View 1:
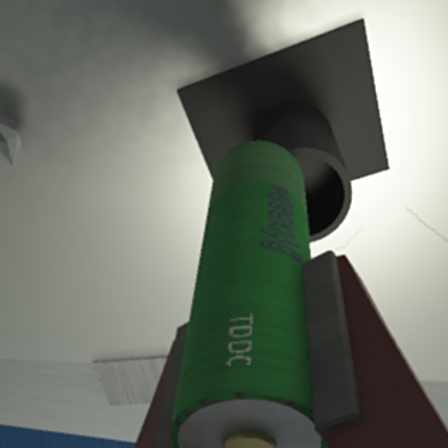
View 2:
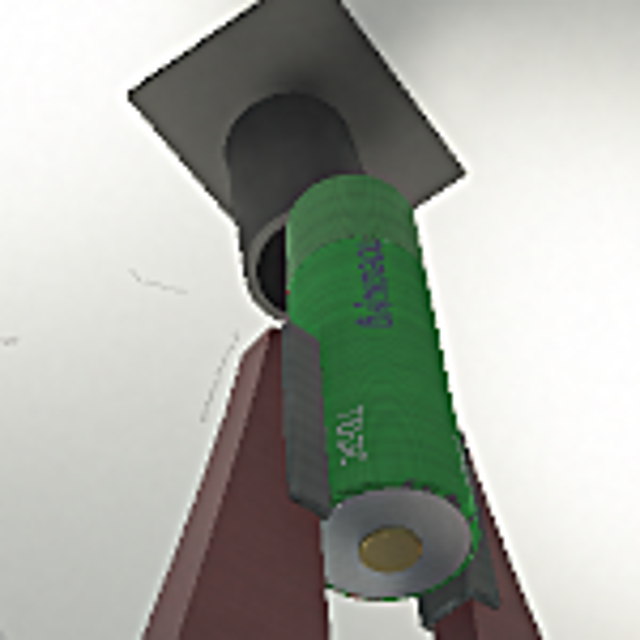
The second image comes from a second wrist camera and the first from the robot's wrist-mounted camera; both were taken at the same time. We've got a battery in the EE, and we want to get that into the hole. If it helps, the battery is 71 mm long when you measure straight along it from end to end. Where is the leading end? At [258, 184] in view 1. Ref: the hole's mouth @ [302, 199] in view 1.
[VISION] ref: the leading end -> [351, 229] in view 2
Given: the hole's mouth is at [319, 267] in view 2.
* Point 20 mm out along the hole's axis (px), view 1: [308, 236]
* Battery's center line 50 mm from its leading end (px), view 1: [253, 337]
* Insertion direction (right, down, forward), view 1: [0.00, -0.63, 0.77]
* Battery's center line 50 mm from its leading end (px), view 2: [376, 435]
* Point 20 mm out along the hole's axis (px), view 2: [337, 336]
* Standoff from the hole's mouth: 9 mm
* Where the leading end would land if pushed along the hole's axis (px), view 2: [342, 202]
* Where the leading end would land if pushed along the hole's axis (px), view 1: [258, 171]
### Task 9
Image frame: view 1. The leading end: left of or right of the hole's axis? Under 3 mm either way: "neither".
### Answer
Left
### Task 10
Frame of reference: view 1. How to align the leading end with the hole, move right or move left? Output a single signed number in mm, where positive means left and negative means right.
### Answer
-10
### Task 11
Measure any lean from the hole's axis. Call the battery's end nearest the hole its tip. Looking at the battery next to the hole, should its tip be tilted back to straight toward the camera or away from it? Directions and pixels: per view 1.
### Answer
Its tip should be tilted back away from the camera.
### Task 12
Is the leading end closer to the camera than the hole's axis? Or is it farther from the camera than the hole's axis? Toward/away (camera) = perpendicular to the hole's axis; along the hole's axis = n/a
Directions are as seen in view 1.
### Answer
Closer
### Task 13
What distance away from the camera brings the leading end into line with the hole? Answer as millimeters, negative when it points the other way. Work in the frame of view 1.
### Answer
8
